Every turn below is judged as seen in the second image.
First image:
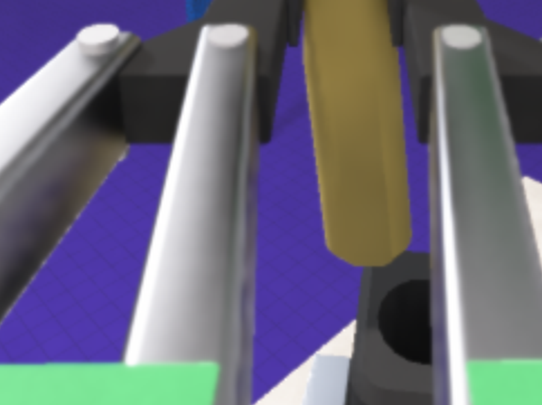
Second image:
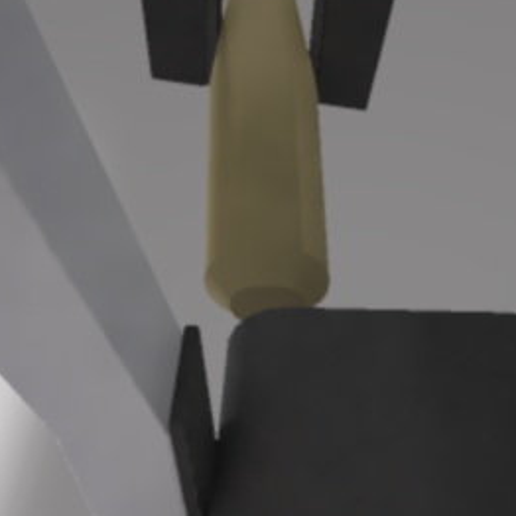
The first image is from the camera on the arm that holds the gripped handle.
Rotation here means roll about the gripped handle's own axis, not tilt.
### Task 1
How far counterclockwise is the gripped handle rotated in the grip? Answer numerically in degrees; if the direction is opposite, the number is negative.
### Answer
4

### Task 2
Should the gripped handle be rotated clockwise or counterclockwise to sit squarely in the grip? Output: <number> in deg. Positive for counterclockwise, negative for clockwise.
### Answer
-4
